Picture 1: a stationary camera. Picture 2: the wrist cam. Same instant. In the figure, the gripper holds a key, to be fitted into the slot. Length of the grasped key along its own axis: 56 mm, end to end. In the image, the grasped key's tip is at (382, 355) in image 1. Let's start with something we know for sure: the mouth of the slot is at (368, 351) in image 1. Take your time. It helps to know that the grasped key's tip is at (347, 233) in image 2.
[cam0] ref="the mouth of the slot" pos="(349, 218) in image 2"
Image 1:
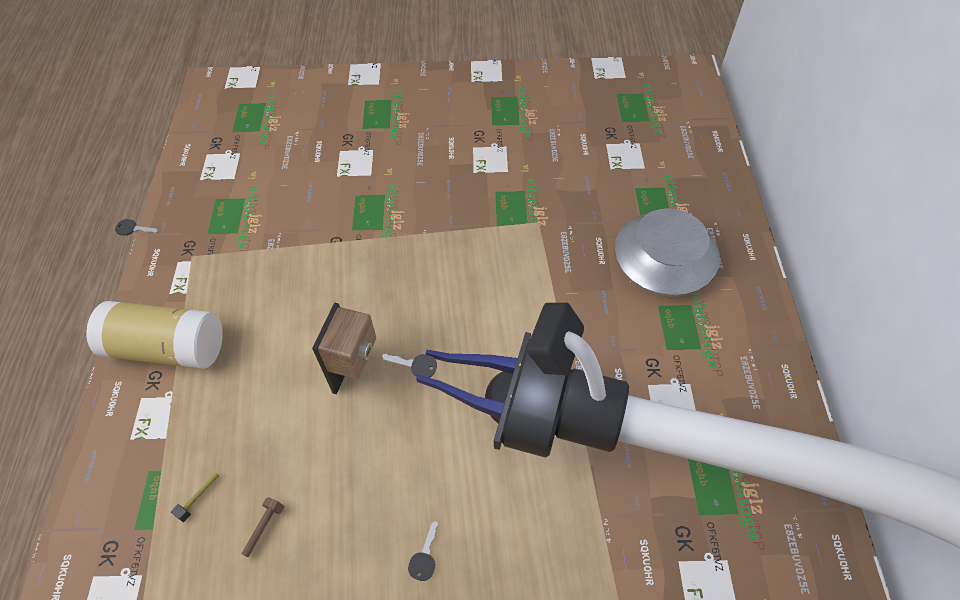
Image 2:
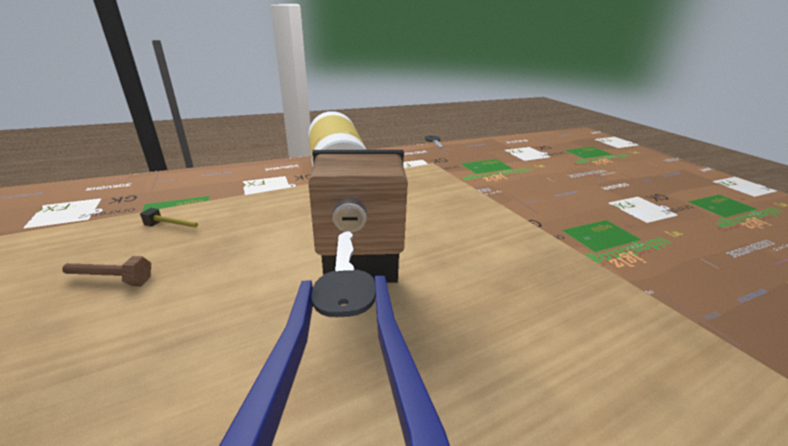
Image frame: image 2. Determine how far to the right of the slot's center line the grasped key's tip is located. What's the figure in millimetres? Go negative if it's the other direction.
-1
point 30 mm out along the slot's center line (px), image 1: (396, 358)
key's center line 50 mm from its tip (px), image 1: (429, 367)
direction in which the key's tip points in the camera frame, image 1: [-0.96, -0.23, 0.16]
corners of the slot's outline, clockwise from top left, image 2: (341, 217), (357, 216), (357, 220), (341, 220)
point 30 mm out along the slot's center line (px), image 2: (348, 250)
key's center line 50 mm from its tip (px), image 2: (343, 302)
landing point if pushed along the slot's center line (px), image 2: (348, 218)
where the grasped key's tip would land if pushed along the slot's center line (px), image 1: (368, 351)
